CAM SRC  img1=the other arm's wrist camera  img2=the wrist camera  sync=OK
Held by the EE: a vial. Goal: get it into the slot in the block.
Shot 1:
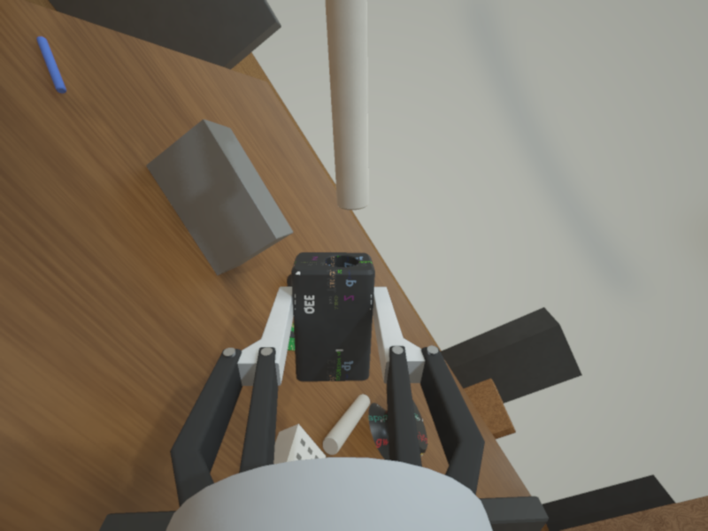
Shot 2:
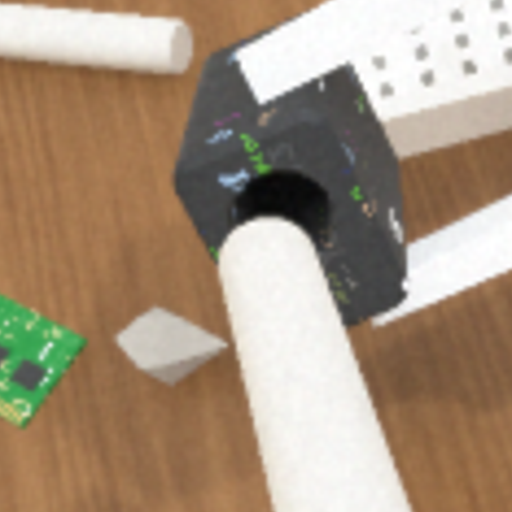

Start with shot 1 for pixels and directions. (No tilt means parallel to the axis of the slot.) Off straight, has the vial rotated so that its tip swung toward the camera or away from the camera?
Away from the camera
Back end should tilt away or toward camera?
away
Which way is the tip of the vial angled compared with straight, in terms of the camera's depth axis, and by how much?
Away from the camera, 9°
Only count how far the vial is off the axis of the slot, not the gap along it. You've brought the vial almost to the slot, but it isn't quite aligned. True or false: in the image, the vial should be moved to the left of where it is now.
True
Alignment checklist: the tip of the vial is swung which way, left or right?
right
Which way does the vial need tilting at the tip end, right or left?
Left
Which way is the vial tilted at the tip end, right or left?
Right
